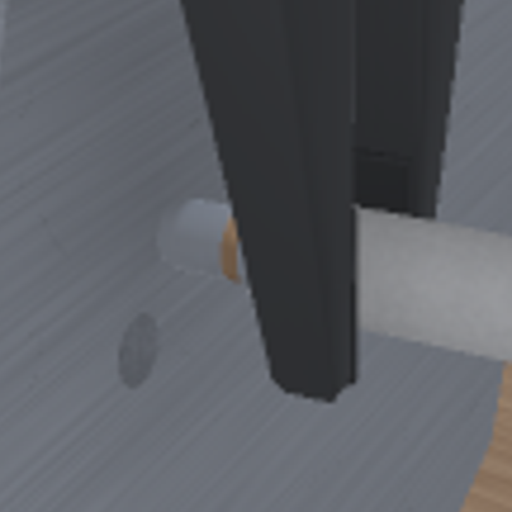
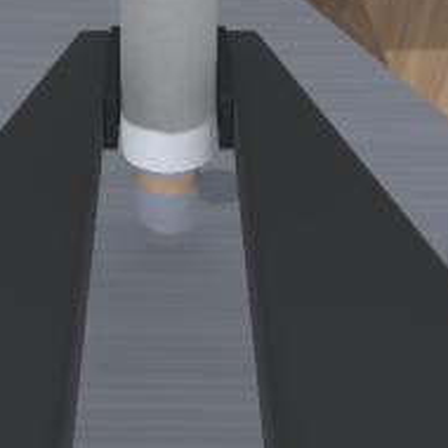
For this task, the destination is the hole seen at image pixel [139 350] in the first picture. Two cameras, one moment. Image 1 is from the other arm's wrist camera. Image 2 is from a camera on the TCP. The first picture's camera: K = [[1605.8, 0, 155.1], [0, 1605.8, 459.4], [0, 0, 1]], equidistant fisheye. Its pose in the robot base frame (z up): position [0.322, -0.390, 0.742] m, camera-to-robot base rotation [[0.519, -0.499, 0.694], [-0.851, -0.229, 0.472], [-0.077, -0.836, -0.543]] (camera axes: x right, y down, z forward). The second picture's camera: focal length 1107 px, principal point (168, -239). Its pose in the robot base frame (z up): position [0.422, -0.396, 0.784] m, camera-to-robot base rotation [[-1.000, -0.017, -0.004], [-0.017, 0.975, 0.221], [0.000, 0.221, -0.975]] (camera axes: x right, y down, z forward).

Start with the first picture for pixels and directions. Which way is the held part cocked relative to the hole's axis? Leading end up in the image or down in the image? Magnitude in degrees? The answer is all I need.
0°
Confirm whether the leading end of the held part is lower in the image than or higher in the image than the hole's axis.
higher
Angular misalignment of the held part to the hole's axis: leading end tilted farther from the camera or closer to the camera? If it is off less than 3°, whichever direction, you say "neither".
neither
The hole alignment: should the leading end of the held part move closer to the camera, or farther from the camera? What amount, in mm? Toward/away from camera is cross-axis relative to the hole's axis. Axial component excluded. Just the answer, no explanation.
0 mm
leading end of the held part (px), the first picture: (171, 231)
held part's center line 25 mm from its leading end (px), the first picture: (465, 289)
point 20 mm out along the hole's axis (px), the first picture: (365, 403)
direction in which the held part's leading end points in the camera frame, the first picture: [-0.86, -0.23, 0.45]
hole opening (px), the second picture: (218, 186)
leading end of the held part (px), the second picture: (168, 231)
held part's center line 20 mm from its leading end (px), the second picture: (168, 42)
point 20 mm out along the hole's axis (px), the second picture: (224, 11)
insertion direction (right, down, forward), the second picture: [-0.02, 0.98, 0.22]
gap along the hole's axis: 1 mm
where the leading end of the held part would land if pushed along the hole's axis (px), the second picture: (168, 236)
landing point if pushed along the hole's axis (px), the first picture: (165, 230)
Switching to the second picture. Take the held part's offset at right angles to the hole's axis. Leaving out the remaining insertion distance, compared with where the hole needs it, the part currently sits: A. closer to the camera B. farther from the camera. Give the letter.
A
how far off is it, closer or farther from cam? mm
closer, 9 mm
